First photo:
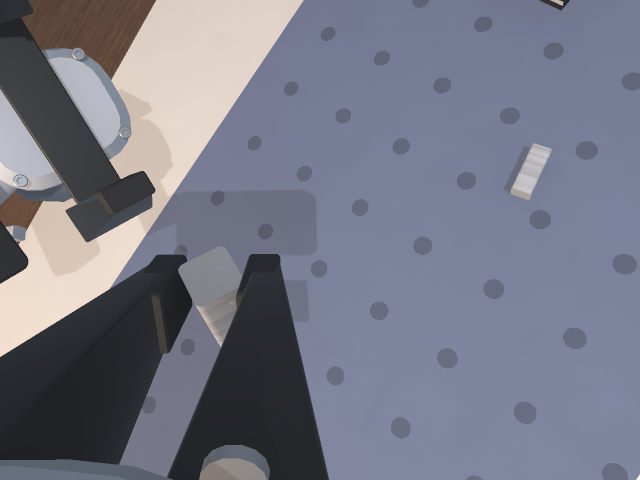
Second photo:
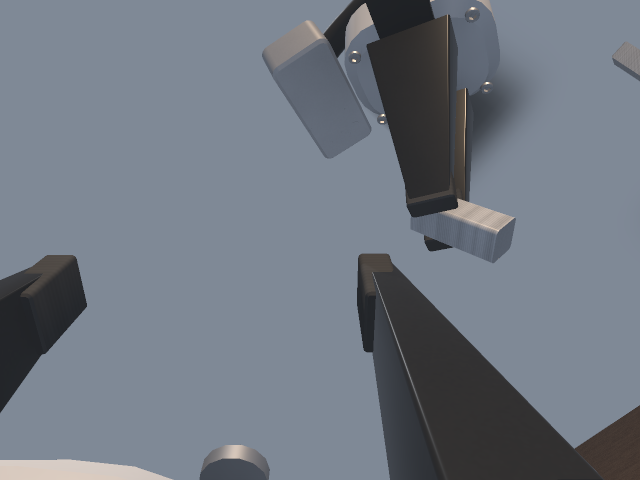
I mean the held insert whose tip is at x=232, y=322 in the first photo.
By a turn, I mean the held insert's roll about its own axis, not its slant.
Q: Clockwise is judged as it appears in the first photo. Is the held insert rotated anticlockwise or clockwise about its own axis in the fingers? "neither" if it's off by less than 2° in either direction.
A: Anticlockwise
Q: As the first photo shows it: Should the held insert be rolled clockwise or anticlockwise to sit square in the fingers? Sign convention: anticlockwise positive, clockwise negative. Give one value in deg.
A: -31
